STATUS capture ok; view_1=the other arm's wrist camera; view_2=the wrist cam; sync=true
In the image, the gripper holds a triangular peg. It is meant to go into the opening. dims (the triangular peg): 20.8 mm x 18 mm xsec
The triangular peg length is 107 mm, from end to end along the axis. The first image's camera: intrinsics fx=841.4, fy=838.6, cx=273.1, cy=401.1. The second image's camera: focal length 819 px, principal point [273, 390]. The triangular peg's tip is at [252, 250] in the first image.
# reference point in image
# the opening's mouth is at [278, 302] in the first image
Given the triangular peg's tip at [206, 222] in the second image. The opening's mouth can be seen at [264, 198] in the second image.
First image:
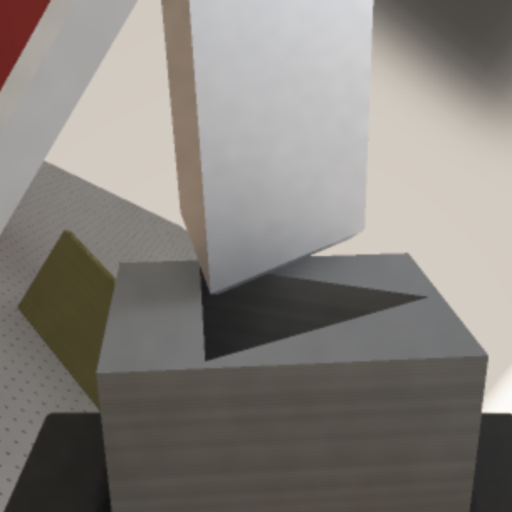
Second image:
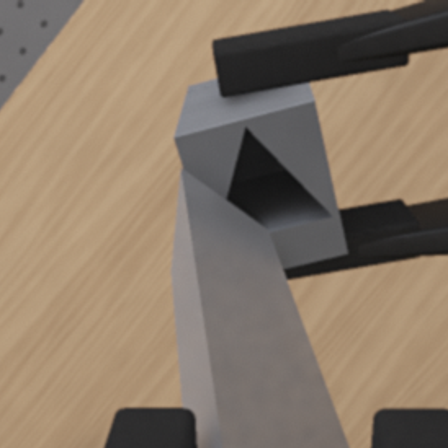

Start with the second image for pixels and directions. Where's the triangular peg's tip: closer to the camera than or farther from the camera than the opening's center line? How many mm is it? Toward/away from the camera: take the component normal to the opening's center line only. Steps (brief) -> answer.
The second image: tip at [206, 222], opening at [264, 198]
The first image: tip at [252, 250], opening at [278, 302]
Let g be the gap along the axis, d the offset away from the second image's camera, and s the offset to the right in the second image
s ≈ -10.9 mm
In the second image it looks 3.9 mm out along the axis: 0.32 g + 0.94 d + 0.1 s = 3.9
In the first image it looks 5.3 mm out along the axis: 0.93 g + 0.07 d - 0.35 s = 5.3
Solving: g = 1.2 mm, d = 4.9 mm
Answer: Farther, 4.9 mm

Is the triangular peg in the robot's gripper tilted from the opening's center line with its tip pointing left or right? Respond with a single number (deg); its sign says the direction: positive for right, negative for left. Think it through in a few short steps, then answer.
Tip at [206, 222]
50 mm back along its center line: [231, 345]
If it were straight, that would be at [192, 346]
The difference has a component of 39.1 px right
At about 7.1 px/mm, that's 39.1 / 7.1 = 5.5 mm
Its tail end leans asin(5.5 / 50) = 6° that way, so its tip points left
Answer: -6

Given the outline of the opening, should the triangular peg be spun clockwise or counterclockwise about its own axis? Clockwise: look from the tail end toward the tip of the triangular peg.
Clockwise
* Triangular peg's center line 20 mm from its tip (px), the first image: [244, 43]
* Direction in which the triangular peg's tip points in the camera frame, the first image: [0.02, 0.83, 0.56]
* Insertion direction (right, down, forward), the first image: [0.01, 0.89, 0.46]
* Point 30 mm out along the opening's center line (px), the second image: [267, 258]
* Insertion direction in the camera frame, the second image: [-0.03, -0.53, 0.85]
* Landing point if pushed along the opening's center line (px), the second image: [206, 220]
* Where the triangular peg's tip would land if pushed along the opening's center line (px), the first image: [252, 262]
